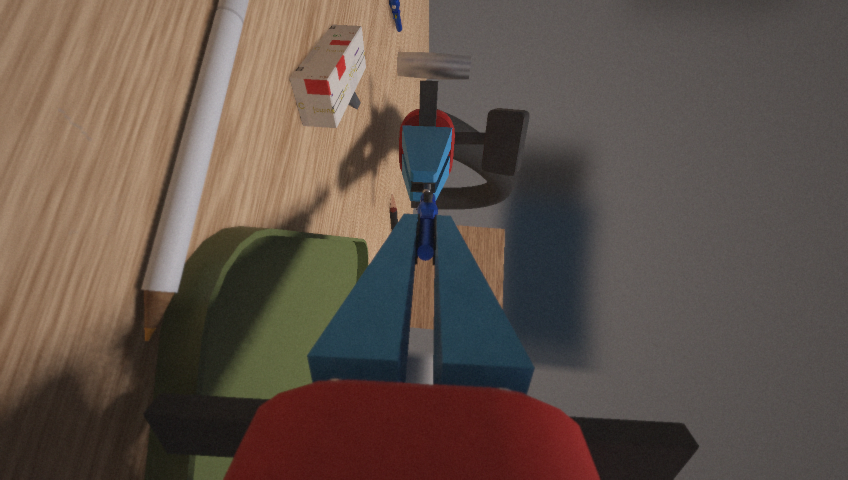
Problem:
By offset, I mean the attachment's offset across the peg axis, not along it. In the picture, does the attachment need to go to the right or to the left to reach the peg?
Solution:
It needs to go to the left.

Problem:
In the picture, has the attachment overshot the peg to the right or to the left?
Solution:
It has overshot to the right.
